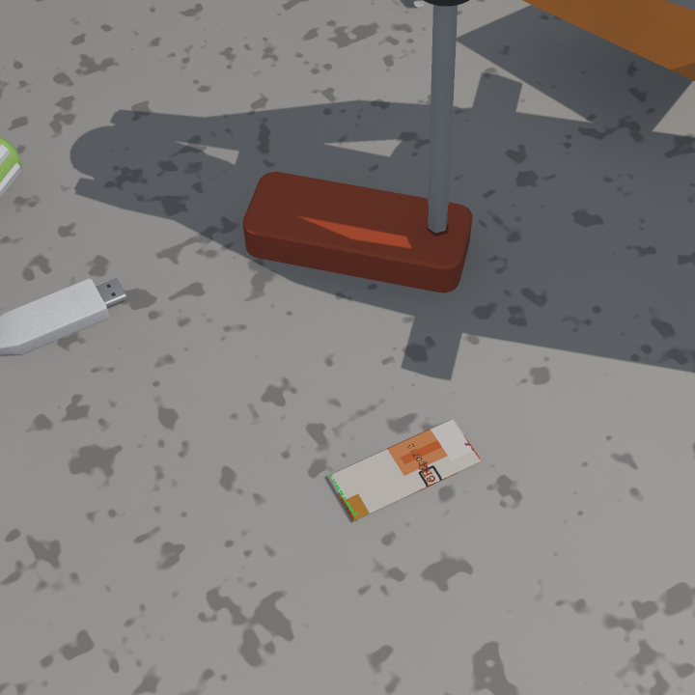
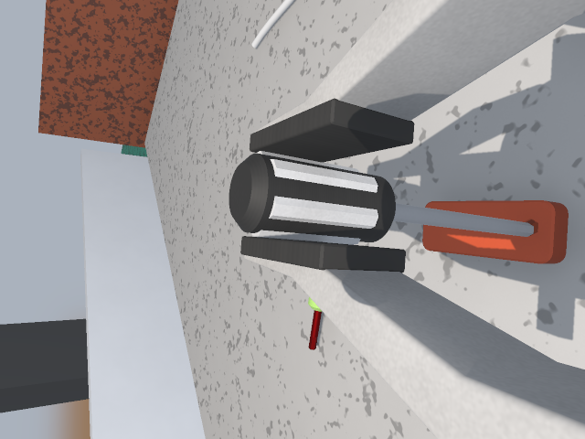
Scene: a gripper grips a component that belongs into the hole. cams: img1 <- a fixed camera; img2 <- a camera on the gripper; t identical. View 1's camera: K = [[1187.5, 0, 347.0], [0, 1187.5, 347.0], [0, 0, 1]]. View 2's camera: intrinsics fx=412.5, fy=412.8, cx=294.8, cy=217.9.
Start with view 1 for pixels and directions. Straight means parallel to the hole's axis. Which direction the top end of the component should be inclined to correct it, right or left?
It should be inclined to the right.
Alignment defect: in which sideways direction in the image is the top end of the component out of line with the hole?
Left
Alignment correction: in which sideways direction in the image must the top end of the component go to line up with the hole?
Right
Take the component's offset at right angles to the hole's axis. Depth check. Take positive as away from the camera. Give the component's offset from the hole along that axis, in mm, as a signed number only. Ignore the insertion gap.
-1
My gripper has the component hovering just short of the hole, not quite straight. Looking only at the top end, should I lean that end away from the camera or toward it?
Toward the camera.
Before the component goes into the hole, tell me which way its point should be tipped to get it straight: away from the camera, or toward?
Away
